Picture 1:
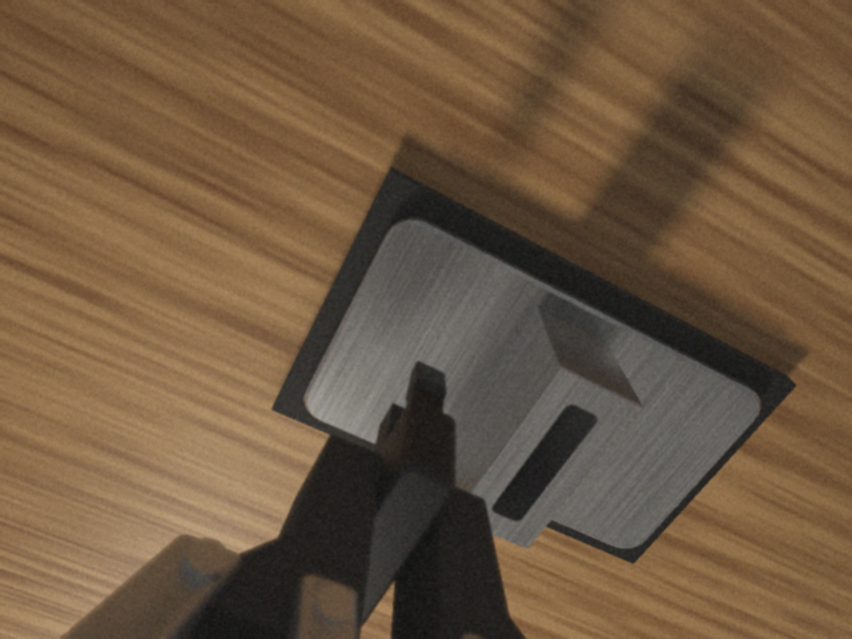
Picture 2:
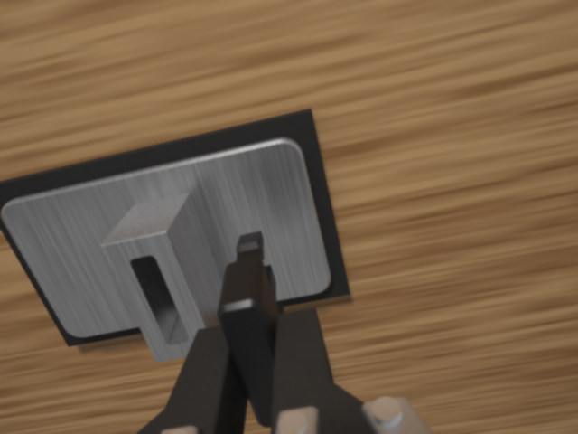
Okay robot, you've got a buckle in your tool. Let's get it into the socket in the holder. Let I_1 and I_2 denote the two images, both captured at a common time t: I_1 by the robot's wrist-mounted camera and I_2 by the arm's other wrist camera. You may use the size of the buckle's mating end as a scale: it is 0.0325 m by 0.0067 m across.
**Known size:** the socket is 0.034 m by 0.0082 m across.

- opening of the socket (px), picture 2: (161, 302)
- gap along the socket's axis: 0.9 mm
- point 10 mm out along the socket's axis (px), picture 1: (550, 496)
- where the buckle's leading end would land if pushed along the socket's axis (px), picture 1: (400, 416)
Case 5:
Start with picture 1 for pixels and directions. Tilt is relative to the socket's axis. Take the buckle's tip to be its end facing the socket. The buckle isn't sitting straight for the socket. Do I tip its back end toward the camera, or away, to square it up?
Away
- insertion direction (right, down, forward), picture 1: [0.01, -0.42, 0.91]
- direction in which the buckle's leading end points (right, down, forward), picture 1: [0.05, -0.40, 0.92]
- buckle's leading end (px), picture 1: (400, 419)
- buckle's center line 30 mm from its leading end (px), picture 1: (384, 515)
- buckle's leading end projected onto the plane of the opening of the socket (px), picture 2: (263, 273)
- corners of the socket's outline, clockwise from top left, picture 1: (568, 402), (600, 417), (518, 523), (489, 510)
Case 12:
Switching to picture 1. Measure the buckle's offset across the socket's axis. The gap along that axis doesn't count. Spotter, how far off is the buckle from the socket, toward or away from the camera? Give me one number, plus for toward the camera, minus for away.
+16.5 mm
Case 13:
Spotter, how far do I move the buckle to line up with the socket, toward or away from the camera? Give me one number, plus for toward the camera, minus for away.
-16.5 mm
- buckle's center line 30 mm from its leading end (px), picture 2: (260, 342)
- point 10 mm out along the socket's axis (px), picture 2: (151, 323)
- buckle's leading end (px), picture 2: (263, 275)
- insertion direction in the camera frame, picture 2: [0.01, -0.42, 0.91]
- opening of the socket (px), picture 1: (542, 465)
